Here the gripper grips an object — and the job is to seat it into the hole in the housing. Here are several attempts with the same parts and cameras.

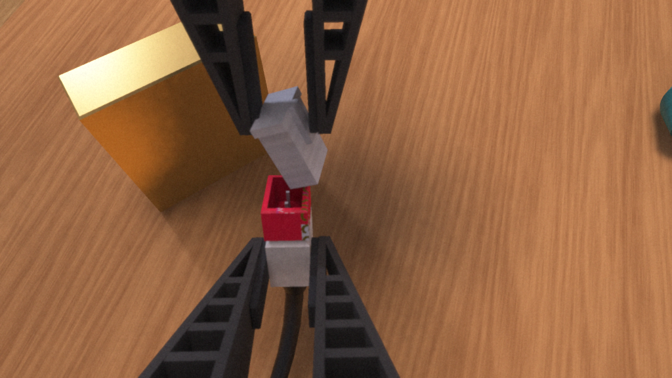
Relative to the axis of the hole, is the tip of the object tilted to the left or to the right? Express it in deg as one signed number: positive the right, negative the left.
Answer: 22
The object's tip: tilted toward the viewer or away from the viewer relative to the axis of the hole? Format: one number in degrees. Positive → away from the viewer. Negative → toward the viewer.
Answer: 5
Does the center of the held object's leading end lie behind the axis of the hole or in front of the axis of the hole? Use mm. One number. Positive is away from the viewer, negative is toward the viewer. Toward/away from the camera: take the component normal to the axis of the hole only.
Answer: 4.4
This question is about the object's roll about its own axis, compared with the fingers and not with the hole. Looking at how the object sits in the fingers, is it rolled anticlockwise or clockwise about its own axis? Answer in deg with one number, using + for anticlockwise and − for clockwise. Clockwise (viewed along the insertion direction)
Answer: -12
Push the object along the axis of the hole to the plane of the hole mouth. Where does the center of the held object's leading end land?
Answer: [310, 179]

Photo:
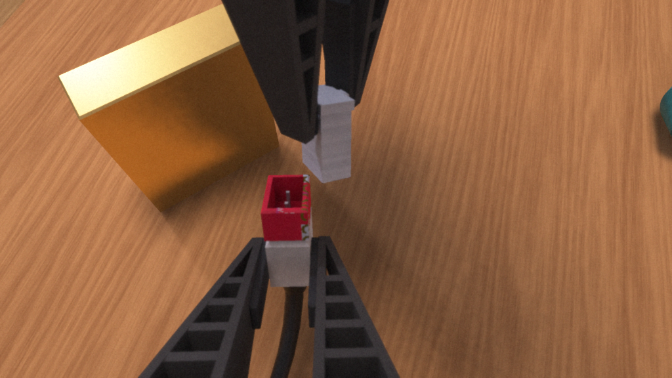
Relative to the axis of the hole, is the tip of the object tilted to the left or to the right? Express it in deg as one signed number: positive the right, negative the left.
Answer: -1
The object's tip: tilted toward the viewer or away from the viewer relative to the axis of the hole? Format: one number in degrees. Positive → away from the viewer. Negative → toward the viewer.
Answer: -6
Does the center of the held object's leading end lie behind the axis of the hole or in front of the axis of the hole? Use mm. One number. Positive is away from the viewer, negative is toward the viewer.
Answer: 3.2
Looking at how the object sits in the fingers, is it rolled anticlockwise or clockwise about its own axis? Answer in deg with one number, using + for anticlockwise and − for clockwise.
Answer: -29
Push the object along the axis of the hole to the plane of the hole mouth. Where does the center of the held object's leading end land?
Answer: [326, 181]

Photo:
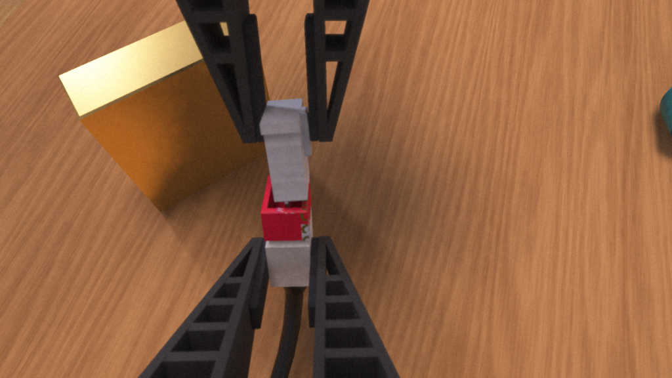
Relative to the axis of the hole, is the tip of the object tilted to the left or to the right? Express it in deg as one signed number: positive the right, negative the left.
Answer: 3
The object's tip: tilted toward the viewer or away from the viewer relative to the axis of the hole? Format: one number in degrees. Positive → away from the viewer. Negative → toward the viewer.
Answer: -4
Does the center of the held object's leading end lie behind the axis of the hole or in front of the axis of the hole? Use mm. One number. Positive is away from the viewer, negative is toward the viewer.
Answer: -1.7
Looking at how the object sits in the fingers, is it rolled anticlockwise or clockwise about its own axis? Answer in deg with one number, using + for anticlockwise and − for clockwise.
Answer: 0
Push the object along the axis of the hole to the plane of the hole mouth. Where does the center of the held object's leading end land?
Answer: [293, 195]

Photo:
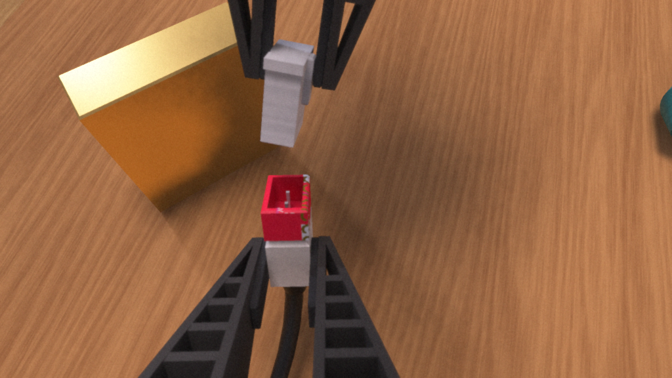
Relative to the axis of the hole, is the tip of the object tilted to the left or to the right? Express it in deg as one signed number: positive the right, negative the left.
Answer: -10
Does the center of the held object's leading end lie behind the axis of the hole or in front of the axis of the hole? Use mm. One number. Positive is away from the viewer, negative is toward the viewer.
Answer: 4.1
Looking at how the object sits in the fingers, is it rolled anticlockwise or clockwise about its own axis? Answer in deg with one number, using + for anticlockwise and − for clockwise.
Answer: -7
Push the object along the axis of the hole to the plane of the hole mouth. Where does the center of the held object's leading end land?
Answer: [286, 181]

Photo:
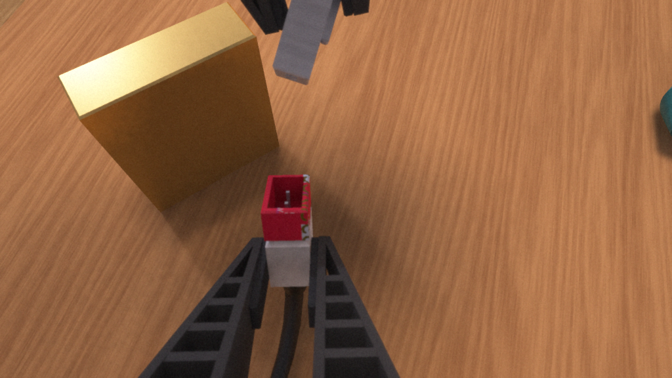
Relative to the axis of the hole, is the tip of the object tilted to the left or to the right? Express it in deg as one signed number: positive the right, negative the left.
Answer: -21
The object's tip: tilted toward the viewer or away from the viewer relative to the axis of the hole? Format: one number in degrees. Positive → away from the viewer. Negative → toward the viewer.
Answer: -26
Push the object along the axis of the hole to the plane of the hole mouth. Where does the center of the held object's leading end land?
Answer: [299, 190]

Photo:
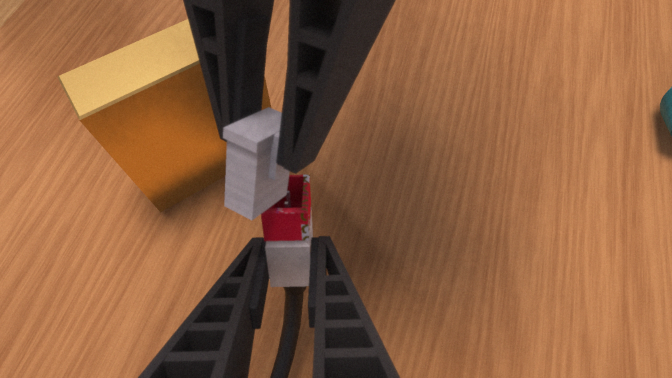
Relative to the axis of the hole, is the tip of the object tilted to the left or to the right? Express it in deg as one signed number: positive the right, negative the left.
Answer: -10
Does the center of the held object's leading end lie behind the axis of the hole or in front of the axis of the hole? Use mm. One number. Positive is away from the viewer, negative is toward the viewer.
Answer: -6.6
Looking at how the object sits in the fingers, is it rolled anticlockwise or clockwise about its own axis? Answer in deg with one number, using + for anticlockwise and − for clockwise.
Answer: 0
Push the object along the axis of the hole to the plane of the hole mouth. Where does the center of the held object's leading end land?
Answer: [258, 213]

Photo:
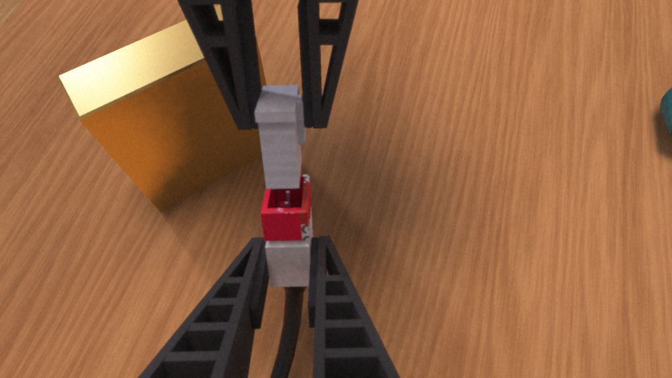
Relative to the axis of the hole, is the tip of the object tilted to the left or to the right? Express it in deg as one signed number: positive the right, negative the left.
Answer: 0
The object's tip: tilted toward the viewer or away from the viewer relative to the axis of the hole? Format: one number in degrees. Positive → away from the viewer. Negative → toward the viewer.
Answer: 0
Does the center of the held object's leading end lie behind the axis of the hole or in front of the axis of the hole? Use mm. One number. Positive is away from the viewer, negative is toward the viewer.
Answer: 0.0
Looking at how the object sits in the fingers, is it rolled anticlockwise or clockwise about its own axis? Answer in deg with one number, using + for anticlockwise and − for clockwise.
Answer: 0
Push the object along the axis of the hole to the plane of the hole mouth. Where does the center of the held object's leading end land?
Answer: [286, 191]

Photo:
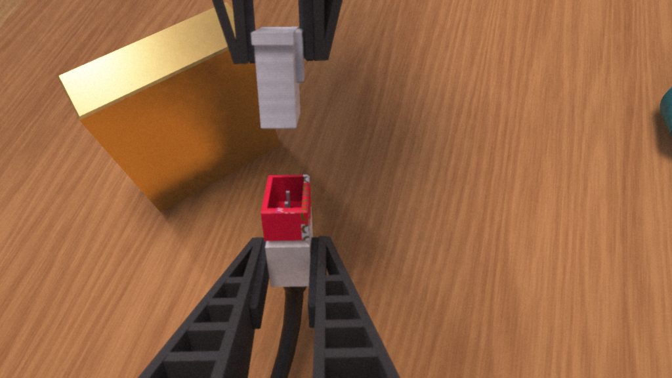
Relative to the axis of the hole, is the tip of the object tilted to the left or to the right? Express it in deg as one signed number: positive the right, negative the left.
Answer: -2
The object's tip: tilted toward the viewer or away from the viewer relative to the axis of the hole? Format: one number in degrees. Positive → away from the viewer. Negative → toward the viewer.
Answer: -10
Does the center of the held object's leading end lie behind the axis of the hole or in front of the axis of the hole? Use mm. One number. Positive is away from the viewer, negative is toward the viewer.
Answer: 1.6
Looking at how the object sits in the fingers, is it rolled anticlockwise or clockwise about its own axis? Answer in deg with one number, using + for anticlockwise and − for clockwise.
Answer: -13
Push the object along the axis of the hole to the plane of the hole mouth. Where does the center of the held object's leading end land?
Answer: [287, 187]
